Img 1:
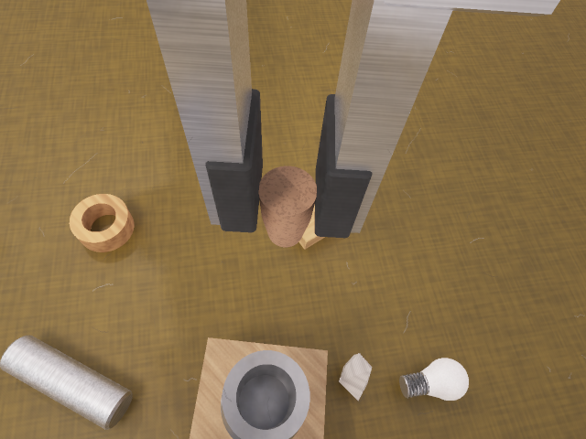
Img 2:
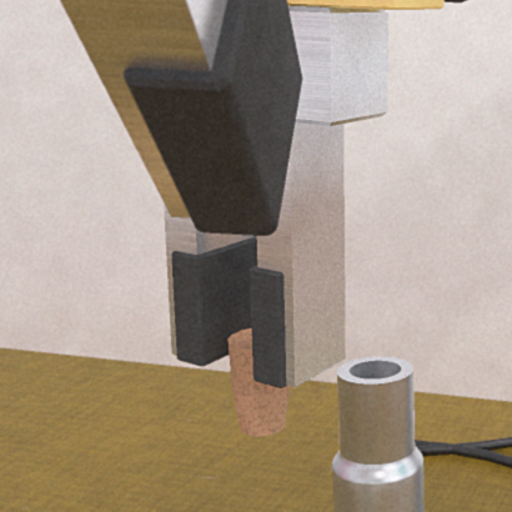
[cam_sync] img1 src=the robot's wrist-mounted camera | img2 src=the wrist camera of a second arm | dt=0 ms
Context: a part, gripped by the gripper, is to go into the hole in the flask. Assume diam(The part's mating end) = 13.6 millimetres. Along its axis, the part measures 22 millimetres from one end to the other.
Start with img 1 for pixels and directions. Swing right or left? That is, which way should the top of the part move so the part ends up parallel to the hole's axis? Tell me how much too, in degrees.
3° right
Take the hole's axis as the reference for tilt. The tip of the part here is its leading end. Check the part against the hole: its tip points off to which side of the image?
Right
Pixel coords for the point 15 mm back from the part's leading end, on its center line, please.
(286, 205)
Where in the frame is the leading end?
(285, 231)
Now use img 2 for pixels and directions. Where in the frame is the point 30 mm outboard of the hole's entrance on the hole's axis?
(372, 265)
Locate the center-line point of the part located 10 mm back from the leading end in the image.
(261, 387)
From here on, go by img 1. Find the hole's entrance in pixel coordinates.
(266, 395)
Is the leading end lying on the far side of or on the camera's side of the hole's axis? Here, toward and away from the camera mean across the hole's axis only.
Far side
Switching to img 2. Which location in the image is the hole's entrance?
(375, 369)
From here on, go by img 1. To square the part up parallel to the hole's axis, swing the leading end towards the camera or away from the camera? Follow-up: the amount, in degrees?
1° away
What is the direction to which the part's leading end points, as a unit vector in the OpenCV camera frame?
[-0.04, 0.48, 0.87]
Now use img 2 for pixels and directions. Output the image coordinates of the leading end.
(262, 426)
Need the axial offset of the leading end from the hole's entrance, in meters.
0.0004
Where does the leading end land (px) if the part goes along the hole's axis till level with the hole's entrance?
(262, 427)
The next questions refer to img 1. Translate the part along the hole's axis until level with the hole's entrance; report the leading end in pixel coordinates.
(285, 232)
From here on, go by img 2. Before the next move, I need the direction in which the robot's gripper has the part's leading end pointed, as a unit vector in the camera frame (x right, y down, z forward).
[-0.03, 0.97, 0.23]
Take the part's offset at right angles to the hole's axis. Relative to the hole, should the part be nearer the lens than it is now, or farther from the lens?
Farther
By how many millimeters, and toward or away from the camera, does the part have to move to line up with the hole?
33.7 mm away from the camera.
